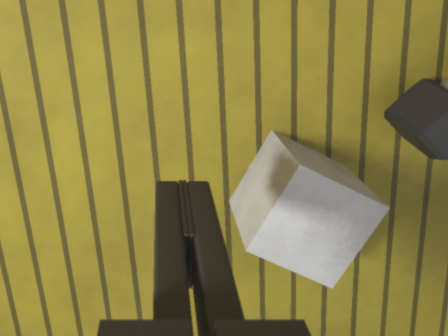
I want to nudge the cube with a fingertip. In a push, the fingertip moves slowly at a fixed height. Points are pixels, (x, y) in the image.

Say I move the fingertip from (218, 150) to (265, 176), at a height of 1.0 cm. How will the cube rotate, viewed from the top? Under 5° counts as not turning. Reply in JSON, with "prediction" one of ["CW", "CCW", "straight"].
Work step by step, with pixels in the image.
In the image, it goes mostly right.
The center of mass is at (299, 204). Projected to the push's height, it's at (290, 190).
The push's line passes through the center of mass.
Pushing right, through the center of mass, slides it with almost no turn.
Answer: {"prediction": "straight"}
